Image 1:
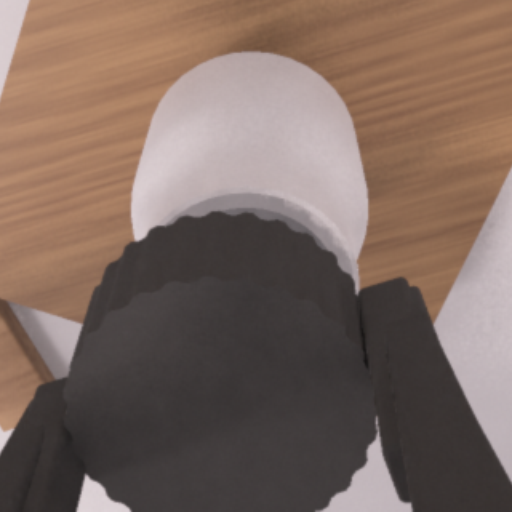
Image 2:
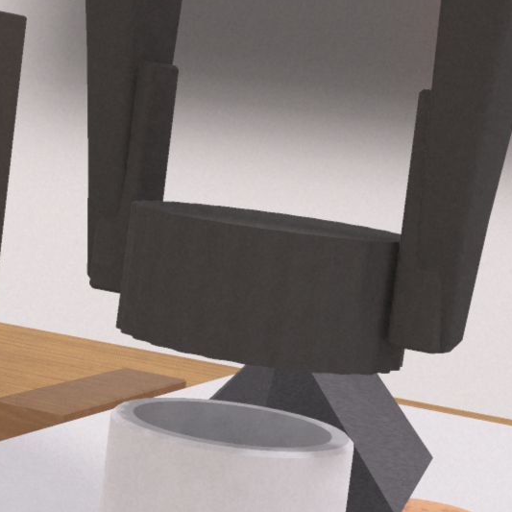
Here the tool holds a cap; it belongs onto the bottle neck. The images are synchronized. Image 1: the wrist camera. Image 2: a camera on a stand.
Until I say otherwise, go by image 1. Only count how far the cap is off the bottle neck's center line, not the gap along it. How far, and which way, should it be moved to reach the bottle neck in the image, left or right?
2.4 mm right
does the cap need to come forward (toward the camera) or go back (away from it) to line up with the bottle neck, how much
forward, 0.7 mm
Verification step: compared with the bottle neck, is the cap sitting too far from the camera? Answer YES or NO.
YES
